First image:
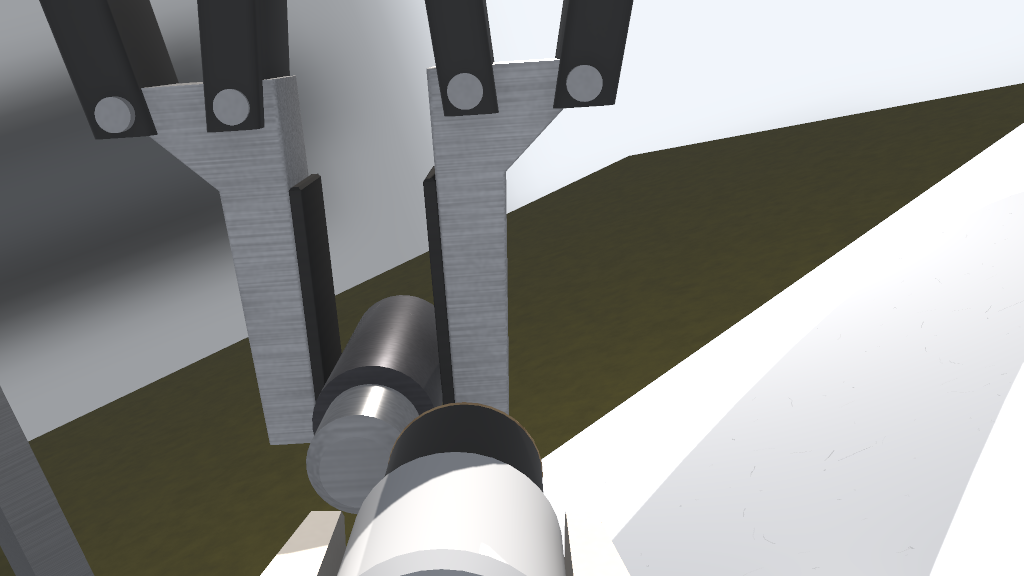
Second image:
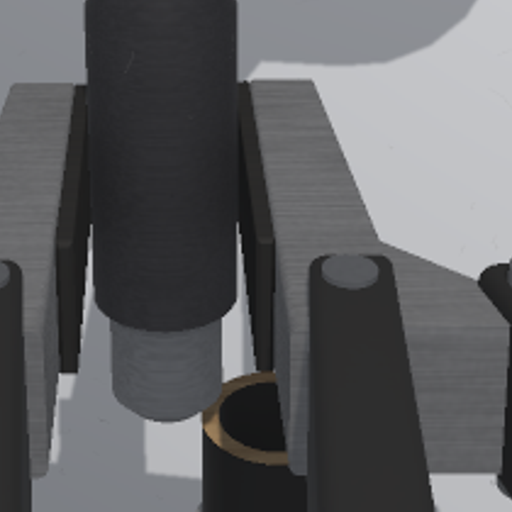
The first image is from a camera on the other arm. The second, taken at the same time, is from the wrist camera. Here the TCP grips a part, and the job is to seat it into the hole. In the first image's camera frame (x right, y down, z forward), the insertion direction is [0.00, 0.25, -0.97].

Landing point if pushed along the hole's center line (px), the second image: (167, 417)
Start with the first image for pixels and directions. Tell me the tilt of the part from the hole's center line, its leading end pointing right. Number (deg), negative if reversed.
0
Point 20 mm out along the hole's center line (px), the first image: (472, 408)
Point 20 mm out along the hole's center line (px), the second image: (277, 262)
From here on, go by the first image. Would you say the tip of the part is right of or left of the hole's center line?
Left
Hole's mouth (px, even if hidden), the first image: (465, 475)
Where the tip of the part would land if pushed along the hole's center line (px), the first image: (354, 482)
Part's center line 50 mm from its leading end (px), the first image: (405, 340)
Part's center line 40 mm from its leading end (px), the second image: (161, 79)
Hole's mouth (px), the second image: (276, 416)
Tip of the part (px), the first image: (357, 472)
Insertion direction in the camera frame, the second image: [0.02, 0.96, 0.29]
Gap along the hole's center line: 0.0024 m
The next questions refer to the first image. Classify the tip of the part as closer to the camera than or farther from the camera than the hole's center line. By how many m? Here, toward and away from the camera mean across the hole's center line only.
Farther, 0.0038 m
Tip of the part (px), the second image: (167, 399)
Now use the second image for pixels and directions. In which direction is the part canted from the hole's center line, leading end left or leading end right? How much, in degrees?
0 degrees
